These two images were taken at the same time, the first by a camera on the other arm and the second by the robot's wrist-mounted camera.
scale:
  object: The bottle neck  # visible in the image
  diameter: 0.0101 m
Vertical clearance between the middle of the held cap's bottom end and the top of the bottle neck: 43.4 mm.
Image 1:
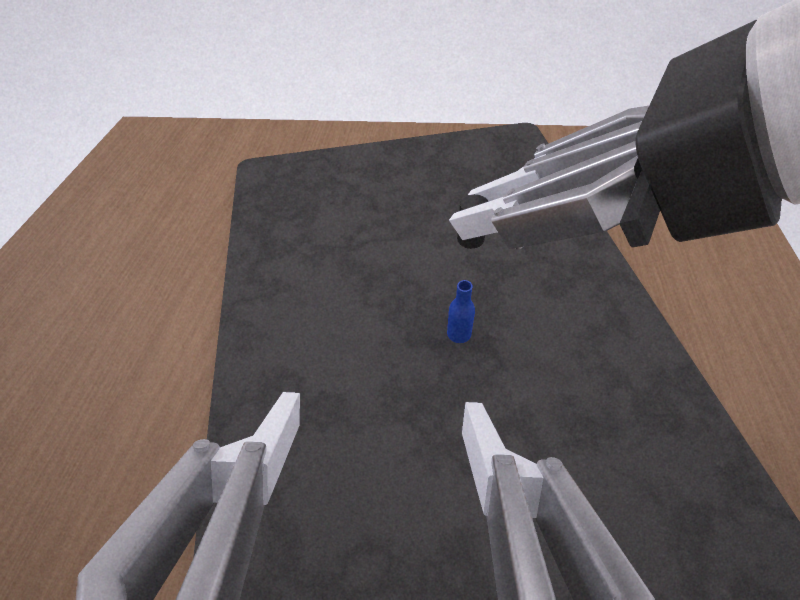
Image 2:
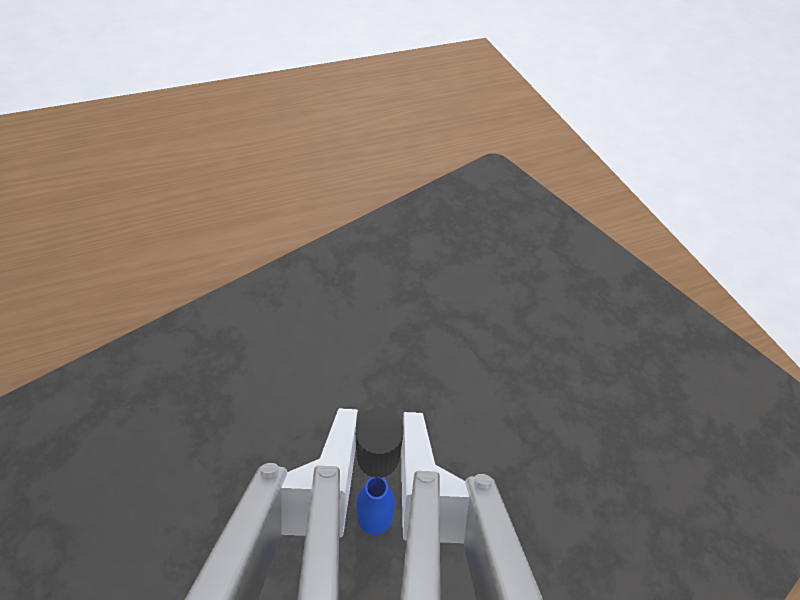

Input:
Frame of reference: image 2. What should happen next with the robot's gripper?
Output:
It's lined up and straight, so push it straight on.
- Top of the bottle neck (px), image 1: x=464, y=285
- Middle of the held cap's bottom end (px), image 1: x=470, y=239
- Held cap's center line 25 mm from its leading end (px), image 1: x=474, y=206
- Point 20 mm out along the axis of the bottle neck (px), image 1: x=467, y=265
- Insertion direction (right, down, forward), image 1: [0.04, 0.61, 0.79]
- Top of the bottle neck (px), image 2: x=376, y=487
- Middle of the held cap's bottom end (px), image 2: x=378, y=456
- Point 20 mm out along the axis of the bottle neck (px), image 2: x=377, y=474
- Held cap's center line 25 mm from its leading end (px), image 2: x=379, y=431
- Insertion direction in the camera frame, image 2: [-0.05, 0.58, 0.81]
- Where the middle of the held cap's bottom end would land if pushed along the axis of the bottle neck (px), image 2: x=376, y=487
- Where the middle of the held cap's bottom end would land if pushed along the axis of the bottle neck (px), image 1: x=465, y=285
